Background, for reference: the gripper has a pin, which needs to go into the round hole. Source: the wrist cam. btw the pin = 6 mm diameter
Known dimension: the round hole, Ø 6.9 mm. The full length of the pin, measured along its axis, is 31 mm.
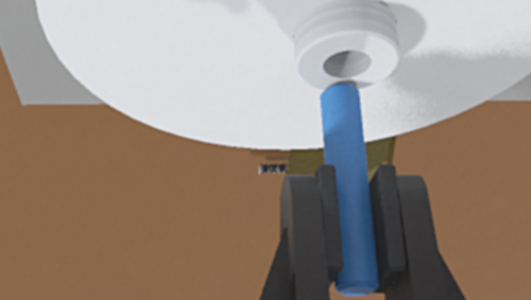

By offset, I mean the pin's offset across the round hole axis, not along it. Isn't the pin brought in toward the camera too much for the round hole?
No
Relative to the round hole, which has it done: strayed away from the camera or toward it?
away
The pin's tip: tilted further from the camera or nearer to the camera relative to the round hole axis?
Nearer
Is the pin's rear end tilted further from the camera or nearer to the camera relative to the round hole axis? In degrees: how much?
Further, 3°
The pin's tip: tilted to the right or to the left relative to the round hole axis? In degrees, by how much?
Left, 1°
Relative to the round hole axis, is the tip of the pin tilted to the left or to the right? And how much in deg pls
Left, 1°
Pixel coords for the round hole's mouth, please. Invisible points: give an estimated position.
(346, 64)
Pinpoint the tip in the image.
(339, 91)
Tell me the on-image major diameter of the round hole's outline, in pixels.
49 px
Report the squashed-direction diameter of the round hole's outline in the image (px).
27 px
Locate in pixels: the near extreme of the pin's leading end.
(338, 83)
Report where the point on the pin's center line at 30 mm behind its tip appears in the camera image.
(356, 281)
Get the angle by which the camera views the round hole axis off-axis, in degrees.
56°
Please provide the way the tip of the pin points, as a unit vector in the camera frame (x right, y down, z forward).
[0.00, -0.94, 0.35]
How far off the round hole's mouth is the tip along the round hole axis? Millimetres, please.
0.3 mm
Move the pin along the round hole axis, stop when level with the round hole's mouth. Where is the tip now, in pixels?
(339, 90)
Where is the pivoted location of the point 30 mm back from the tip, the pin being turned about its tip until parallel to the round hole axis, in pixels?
(352, 278)
